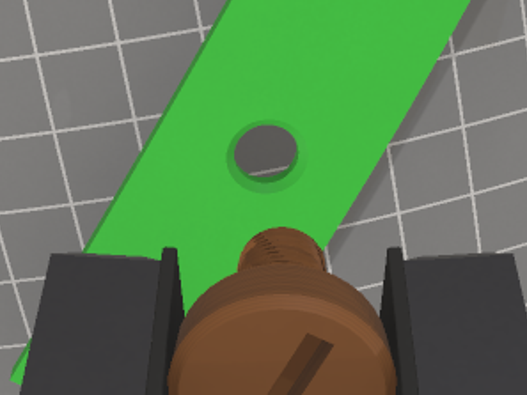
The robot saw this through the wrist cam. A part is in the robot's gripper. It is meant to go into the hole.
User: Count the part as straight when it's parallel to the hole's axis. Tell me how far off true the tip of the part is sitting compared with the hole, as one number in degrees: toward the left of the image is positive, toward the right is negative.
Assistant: -5°
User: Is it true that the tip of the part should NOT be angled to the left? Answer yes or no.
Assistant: no
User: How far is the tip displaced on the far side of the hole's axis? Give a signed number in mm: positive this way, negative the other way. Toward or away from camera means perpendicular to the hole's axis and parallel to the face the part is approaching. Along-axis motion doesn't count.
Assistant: -4.4
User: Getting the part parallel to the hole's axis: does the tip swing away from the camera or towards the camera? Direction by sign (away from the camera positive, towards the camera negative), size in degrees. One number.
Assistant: -9
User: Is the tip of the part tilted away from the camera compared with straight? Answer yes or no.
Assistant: yes
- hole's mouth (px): (267, 157)
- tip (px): (281, 264)
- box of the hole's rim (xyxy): [235, 127, 299, 186]
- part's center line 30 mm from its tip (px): (282, 377)
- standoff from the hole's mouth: 43.8 mm
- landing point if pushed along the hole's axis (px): (244, 137)
